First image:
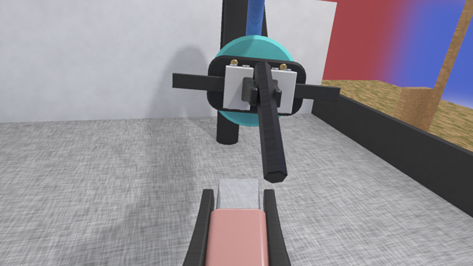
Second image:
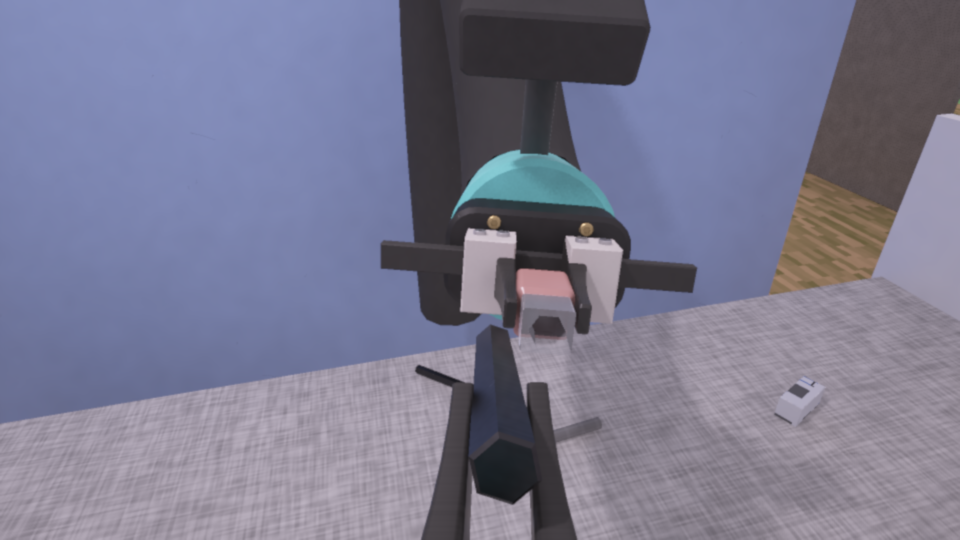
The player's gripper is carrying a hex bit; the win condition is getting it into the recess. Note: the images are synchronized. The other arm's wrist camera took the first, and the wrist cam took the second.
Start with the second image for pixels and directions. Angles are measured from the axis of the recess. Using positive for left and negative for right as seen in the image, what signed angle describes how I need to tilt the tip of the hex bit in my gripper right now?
-3°
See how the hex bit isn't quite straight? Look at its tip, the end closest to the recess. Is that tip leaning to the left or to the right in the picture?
Left
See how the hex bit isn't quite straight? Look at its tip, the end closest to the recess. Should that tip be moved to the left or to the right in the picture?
Right
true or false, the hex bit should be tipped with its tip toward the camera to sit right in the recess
true
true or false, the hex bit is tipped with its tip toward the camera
false
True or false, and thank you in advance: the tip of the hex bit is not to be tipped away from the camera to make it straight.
True
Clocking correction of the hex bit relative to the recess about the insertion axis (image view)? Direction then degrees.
CCW 14 deg
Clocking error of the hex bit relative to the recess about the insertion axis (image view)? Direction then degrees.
CW 14 deg
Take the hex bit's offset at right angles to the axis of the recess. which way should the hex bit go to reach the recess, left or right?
right
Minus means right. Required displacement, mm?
-14.2 mm
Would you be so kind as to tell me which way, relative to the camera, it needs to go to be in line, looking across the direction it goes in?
Away from the camera
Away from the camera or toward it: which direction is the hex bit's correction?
Away from the camera.
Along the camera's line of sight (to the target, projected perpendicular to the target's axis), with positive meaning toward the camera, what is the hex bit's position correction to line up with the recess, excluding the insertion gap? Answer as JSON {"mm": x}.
{"mm": -1.1}
